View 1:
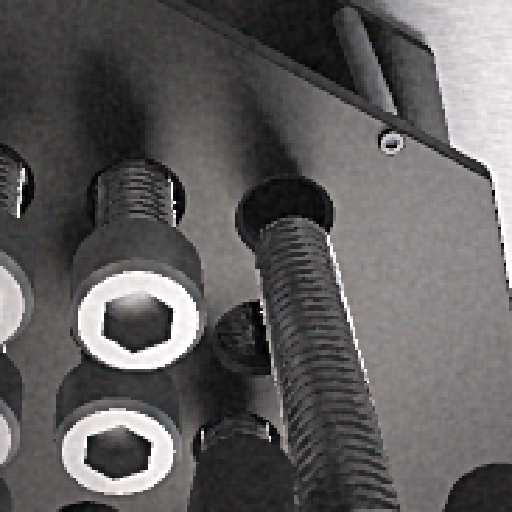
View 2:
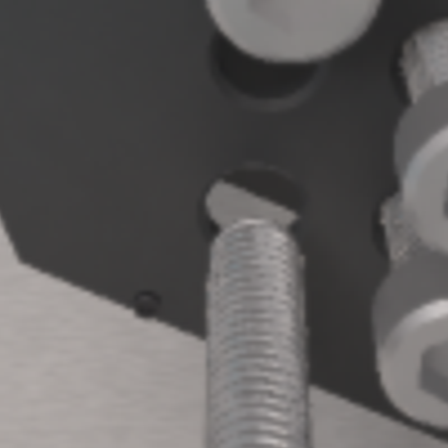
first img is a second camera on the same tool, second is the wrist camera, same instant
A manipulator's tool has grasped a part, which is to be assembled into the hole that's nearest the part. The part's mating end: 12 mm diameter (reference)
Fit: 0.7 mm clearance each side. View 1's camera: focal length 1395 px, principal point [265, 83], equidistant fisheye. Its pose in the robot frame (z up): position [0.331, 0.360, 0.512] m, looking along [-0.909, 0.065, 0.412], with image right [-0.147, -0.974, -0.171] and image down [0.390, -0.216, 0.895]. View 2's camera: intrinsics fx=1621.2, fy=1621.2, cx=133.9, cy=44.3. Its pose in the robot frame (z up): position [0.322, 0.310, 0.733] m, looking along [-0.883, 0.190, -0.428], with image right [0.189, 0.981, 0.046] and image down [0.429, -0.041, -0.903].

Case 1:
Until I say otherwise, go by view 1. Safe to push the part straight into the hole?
Yes. It's lined up and straight, so push it straight in.
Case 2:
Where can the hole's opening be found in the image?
[284, 217]
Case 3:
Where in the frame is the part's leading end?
[291, 248]
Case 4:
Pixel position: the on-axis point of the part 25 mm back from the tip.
[313, 346]
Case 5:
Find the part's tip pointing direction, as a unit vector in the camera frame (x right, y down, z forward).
[-0.10, -0.43, 0.90]
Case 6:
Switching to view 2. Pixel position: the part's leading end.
[255, 254]
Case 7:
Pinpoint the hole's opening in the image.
[254, 214]
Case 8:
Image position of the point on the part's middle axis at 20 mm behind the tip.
[256, 346]
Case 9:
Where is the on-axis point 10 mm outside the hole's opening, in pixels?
[255, 254]
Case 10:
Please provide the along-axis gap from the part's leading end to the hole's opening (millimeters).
9.5
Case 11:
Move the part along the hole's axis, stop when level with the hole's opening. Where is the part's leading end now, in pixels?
[254, 216]
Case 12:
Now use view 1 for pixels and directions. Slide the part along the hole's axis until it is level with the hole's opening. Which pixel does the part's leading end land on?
[284, 216]
